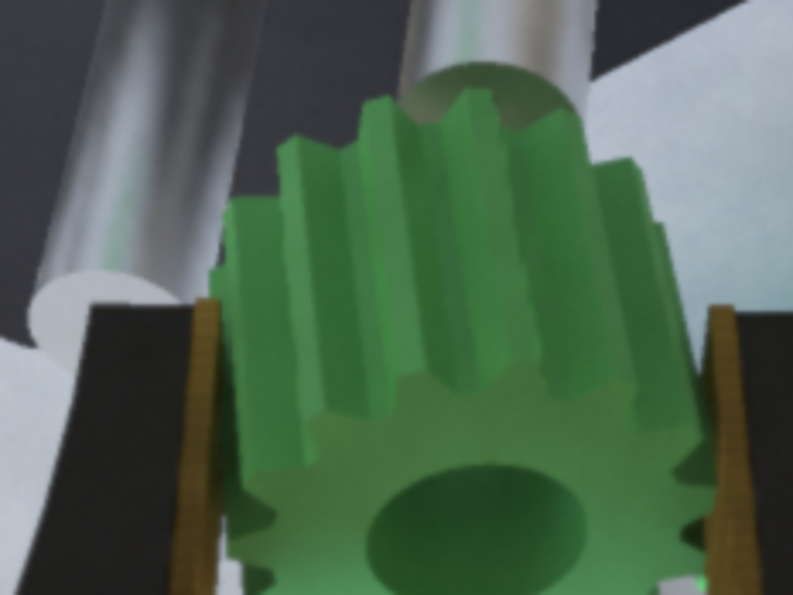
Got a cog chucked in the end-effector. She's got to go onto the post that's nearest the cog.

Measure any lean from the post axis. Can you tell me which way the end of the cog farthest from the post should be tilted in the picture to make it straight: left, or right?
Left
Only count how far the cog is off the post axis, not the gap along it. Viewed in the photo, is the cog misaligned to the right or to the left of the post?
Left
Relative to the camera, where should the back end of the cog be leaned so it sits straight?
Away from the camera
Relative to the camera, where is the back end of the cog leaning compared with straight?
Toward the camera
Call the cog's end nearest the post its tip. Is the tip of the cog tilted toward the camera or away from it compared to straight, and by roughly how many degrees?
Away from the camera, 4°
